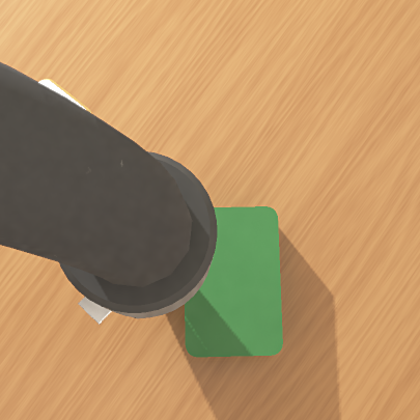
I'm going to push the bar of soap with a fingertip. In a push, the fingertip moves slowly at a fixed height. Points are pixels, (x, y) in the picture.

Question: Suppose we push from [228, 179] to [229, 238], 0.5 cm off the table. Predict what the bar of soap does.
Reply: It slides along with almost no turn.
